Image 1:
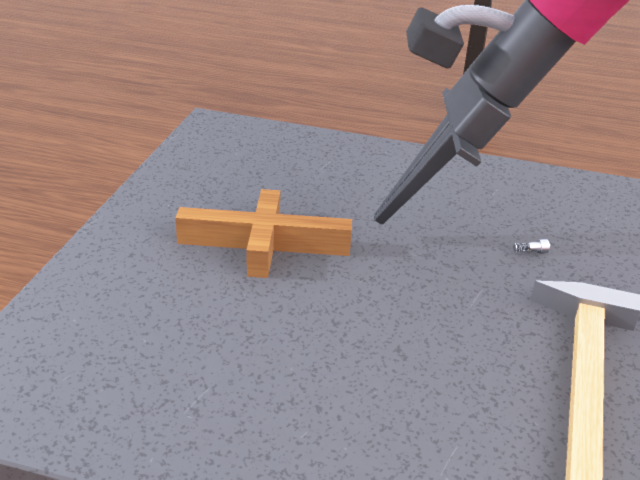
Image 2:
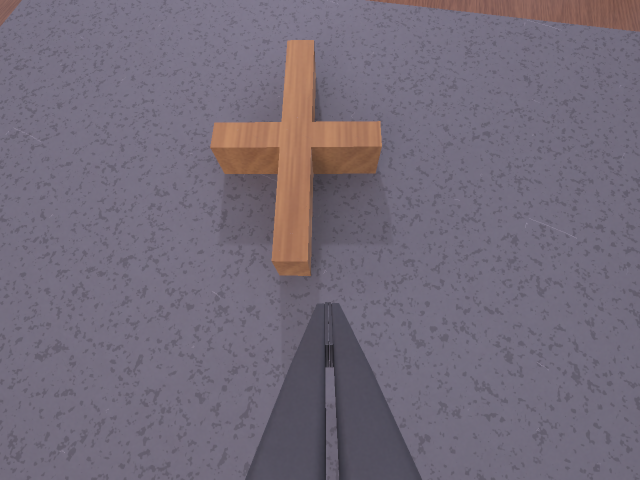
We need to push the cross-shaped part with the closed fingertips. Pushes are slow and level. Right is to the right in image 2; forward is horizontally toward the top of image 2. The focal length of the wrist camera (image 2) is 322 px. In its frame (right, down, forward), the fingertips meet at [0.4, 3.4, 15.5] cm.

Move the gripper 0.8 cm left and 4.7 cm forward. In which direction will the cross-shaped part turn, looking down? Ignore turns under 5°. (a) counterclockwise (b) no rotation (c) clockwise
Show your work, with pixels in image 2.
The push goes from [328, 310] to [311, 221].
In image 2, it goes mostly up.
The center of mass is at [298, 149]. Projected to the push's height, it's at [296, 140].
The push's line passes through the center of mass.
Pushing up, through the center of mass, slides it with almost no turn.
Answer: b

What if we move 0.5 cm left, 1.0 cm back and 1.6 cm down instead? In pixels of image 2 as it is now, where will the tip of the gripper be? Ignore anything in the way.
[318, 335]

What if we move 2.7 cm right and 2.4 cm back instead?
[388, 364]
